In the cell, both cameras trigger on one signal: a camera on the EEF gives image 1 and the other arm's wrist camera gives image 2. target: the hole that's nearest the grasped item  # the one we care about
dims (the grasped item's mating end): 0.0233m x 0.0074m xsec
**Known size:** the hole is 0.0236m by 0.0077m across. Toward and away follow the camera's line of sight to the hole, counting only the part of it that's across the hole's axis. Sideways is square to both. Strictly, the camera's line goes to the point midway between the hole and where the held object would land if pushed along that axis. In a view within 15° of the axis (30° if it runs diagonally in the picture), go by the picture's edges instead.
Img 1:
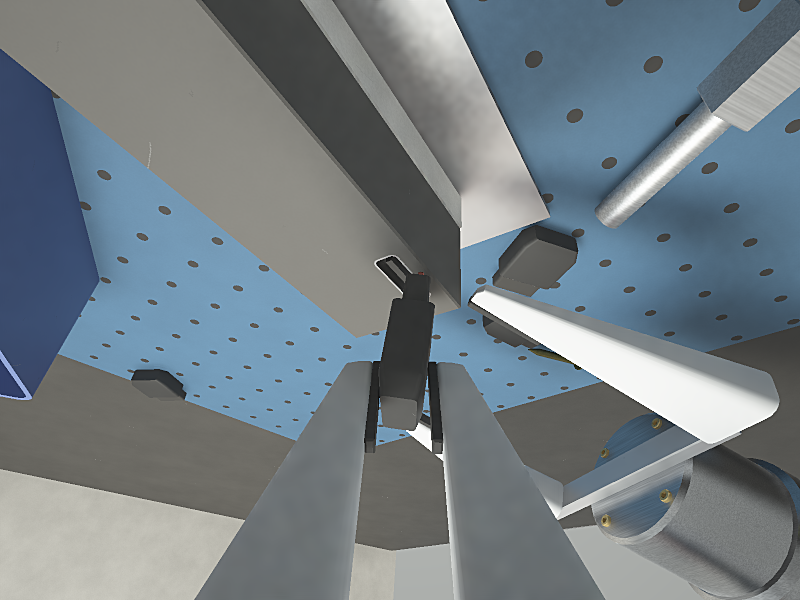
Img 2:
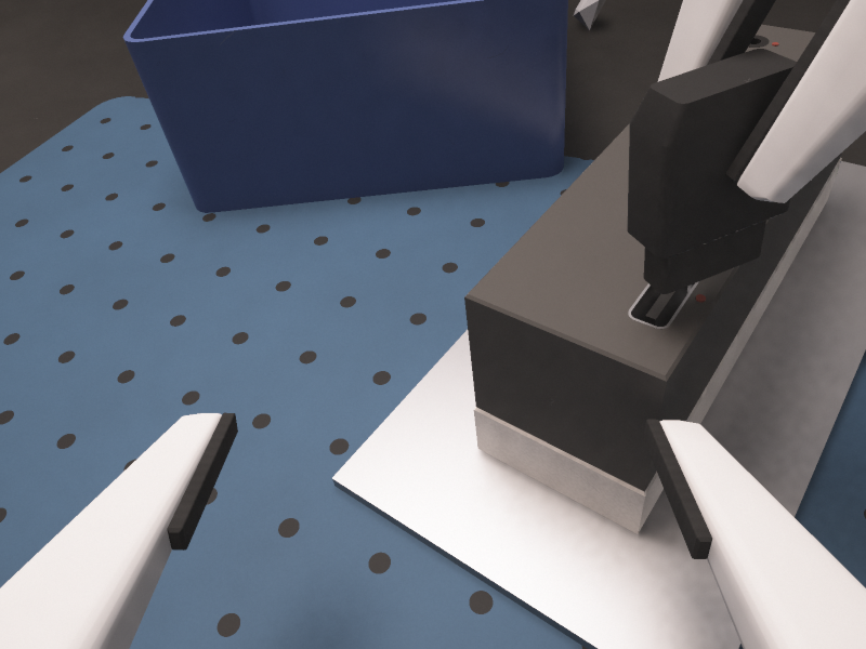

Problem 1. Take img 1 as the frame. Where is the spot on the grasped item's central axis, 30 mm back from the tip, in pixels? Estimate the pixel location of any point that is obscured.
(403, 382)

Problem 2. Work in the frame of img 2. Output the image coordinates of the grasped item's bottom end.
(701, 266)

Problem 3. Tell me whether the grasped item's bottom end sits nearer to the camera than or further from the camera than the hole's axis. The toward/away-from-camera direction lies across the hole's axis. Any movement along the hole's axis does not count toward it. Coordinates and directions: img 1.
Nearer

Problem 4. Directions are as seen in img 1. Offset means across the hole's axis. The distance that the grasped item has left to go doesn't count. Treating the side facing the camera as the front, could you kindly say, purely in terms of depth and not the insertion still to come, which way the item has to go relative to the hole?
Toward the back

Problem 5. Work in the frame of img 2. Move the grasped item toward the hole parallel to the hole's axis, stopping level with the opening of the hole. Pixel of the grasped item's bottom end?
(694, 298)

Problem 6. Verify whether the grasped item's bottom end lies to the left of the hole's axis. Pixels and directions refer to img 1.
No

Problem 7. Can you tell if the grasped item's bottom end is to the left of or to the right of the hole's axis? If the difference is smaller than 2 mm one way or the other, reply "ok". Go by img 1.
Right

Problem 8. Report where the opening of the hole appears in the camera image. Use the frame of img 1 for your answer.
(403, 279)

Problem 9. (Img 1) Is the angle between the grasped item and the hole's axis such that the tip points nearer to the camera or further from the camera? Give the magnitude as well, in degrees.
Nearer, 2 deg

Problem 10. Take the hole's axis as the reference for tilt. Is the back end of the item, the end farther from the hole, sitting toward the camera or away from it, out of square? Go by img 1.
Away from it

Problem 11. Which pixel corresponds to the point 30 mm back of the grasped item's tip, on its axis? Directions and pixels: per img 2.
(717, 128)

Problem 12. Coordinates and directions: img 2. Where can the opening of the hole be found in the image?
(669, 288)

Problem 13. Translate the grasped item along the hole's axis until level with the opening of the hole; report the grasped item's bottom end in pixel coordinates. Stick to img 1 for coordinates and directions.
(418, 275)

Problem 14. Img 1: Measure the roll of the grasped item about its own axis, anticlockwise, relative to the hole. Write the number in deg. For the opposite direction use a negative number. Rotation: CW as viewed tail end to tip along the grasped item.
-32

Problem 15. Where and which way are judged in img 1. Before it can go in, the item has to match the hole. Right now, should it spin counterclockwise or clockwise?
counterclockwise

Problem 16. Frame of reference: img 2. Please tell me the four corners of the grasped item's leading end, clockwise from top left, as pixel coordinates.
(640, 277), (738, 238), (763, 256), (662, 297)

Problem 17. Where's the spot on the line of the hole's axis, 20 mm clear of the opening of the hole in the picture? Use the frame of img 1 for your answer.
(399, 330)

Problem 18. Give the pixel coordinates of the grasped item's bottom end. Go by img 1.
(417, 296)

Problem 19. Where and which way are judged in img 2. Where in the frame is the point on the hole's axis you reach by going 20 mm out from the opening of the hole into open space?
(683, 212)

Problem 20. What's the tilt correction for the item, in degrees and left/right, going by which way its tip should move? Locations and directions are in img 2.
4° left

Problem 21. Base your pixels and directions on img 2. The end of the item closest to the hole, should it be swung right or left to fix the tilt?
It should be swung left.
